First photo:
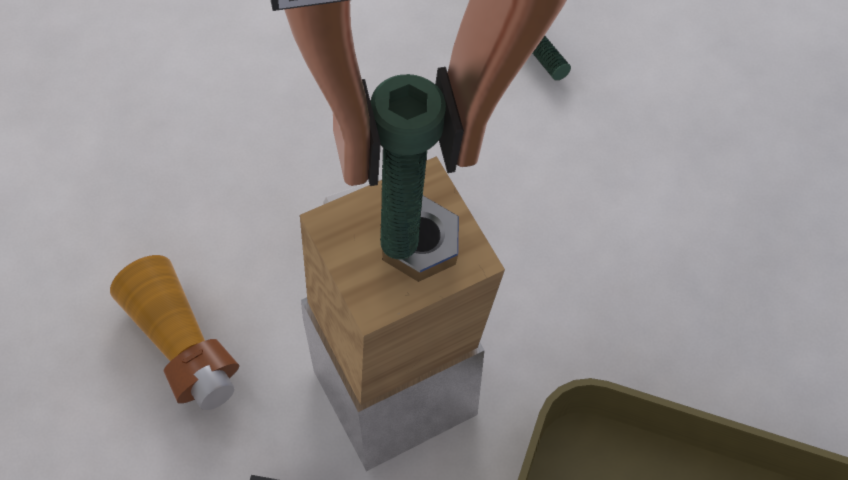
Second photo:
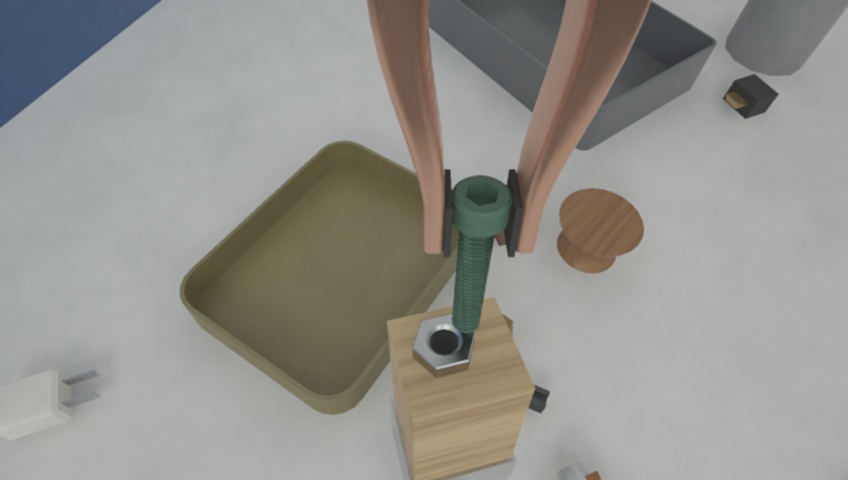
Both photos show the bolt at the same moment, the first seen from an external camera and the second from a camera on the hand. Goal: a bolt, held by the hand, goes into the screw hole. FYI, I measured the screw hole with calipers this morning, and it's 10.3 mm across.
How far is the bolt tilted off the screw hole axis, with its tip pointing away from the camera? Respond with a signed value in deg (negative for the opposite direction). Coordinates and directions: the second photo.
+3
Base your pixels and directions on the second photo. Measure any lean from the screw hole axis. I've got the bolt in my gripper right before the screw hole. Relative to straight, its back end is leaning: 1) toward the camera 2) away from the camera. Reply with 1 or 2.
1
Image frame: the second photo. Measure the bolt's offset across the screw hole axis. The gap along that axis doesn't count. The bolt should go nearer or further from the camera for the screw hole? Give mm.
Nearer, 5.1 mm.
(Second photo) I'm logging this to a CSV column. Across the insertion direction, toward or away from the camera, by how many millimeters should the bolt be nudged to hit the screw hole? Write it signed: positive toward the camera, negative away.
5.1
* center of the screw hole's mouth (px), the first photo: (421, 232)
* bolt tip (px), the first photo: (399, 243)
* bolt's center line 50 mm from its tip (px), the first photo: (406, 134)
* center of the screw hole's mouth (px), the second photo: (444, 339)
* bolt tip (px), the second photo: (465, 321)
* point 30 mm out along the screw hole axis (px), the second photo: (447, 286)
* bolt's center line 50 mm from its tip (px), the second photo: (478, 224)
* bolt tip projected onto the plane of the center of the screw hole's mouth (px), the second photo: (464, 329)
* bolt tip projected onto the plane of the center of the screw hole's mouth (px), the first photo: (398, 251)
